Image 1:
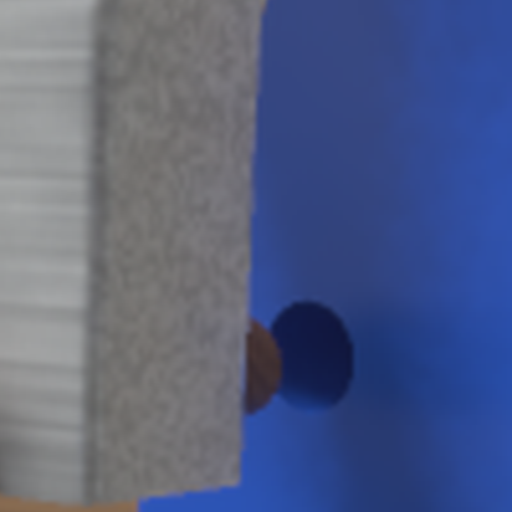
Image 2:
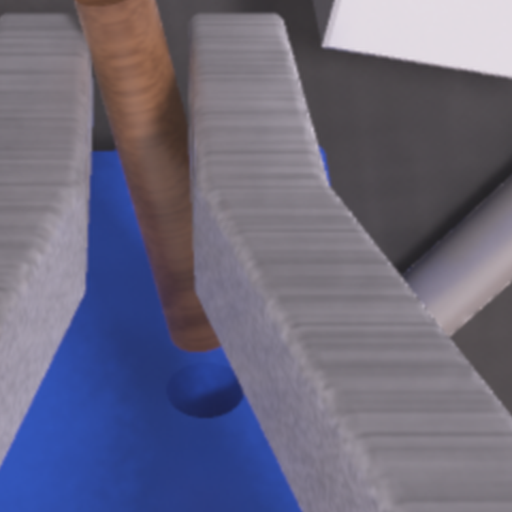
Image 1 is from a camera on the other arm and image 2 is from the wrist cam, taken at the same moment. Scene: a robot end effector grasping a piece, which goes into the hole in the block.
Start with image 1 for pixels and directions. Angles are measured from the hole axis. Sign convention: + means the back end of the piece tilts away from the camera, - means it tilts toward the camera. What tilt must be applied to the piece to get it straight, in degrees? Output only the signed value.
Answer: +11
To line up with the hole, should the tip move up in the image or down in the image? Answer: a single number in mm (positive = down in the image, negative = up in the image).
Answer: 0.0
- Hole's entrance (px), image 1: [309, 357]
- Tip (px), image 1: [234, 364]
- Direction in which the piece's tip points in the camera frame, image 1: [0.37, -0.20, 0.91]
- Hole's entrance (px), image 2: [205, 389]
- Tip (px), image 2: [205, 327]
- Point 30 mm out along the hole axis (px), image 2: [196, 159]
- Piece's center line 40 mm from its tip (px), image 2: [116, 7]
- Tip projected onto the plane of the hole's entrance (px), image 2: [207, 389]
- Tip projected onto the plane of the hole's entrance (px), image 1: [306, 357]
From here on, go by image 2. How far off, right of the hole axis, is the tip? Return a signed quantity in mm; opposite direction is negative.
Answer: 0.2
